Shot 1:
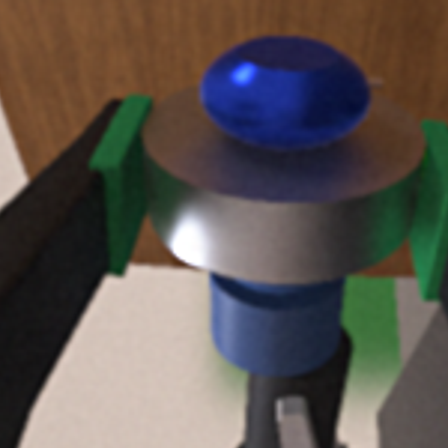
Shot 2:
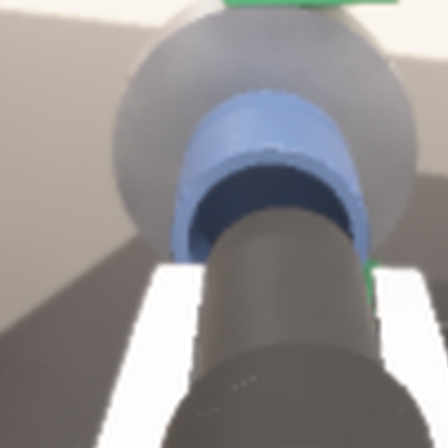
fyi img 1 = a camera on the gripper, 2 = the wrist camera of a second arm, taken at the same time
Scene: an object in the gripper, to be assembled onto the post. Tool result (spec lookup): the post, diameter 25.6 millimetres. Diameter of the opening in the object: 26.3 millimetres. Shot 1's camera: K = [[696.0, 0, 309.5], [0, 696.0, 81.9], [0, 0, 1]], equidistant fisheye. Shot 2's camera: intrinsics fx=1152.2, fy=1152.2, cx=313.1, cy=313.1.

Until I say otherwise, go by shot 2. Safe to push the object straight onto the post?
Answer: No. Swing the object's rear end 2 deg further from the camera, pivoting on its leading end. Move the object 0.17 cm to the right and 0.67 cm further from the camera. Then guide it straight on.
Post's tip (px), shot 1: [301, 342]
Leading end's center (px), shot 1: [275, 331]
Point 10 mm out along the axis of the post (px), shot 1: [305, 313]
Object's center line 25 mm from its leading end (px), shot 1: [278, 251]
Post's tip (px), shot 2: [283, 282]
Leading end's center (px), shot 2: [270, 241]
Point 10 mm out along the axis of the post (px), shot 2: [282, 259]
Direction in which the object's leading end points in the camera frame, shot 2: [0.05, 0.46, -0.89]
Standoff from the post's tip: 0.13 cm
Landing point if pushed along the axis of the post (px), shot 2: [270, 244]
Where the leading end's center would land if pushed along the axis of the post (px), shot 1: [275, 335]
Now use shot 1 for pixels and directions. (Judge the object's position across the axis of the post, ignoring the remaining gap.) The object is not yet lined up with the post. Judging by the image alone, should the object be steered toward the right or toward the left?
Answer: Toward the right
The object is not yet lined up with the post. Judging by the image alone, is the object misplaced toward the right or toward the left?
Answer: Toward the left
